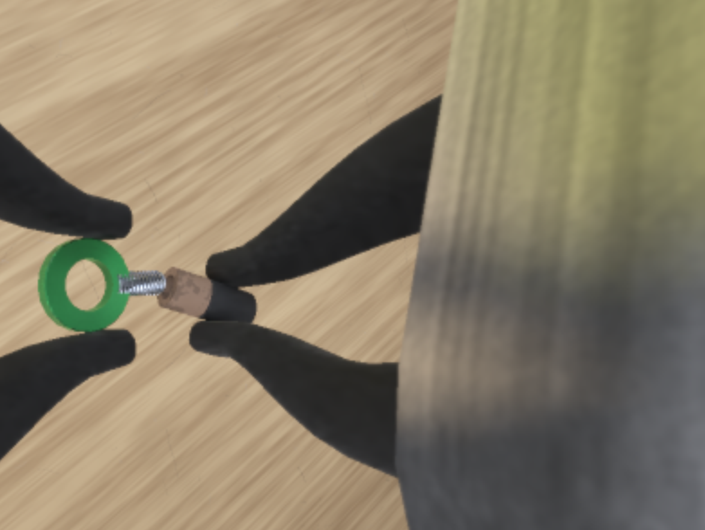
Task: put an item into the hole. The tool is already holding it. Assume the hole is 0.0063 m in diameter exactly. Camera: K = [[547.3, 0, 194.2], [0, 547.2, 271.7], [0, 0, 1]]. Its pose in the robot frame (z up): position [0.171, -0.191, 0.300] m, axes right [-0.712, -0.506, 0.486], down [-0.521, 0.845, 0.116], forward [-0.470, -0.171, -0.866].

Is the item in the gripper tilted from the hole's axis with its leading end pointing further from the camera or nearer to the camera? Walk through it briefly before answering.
If it were straight, the item would be seen about 67° from end-on
It's seen about 56° from end-on
Its back end leans 67 - 56 = 11° nearer to the camera, so its leading end points further from the camera
Answer: further

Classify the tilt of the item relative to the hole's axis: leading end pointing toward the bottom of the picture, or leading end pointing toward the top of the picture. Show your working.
Leading end at x=159, y=282
20 mm back along its center line: x=81, y=285
If it were straight, that would be at x=80, y=257
The difference has a component of 25.6 px toward the bottom of the picture
At about 4.59 px/mm, that's 25.6 / 4.59 = 5.6 mm
Its back end leans asin(5.6 / 20) = 16° that way, so its leading end points toward the top of the picture
Answer: up

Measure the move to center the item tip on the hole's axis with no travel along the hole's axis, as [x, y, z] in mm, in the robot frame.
[-0.2, 0.3, -1.3]

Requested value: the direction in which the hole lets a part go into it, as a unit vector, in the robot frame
[-0.96, -0.26, 0.06]

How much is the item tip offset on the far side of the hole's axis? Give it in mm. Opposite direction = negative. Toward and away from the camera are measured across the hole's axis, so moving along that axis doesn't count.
-1.3

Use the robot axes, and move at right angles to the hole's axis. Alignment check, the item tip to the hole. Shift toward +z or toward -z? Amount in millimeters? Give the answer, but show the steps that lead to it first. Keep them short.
Move toward the bottom of the picture ≈ 0.3 mm, along [-0.26, 0.97, 0.00]
Move further from the camera ≈ 1.3 mm, along [-0.06, -0.02, -1.00]
z: 0.3 × 0.0 + 1.3 × -1.0 = -1.3 mm
Answer: 1.3 mm -z

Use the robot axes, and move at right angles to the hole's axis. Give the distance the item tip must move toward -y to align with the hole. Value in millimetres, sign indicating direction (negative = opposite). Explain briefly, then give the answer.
Move toward the bottom of the picture ≈ 0.3 mm, along [-0.26, 0.97, 0.00]
Move further from the camera ≈ 1.3 mm, along [-0.06, -0.02, -1.00]
y: 0.3 × 0.97 + 1.3 × -0.02 = 0.3 mm
Answer: -0.3
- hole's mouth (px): x=167, y=286
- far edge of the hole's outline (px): x=162, y=285
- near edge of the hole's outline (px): x=172, y=288
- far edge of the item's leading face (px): x=152, y=281
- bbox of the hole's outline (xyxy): [161, 274, 174, 299]
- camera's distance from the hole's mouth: 13.3 cm
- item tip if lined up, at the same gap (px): x=156, y=283
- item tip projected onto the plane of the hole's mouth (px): x=169, y=286
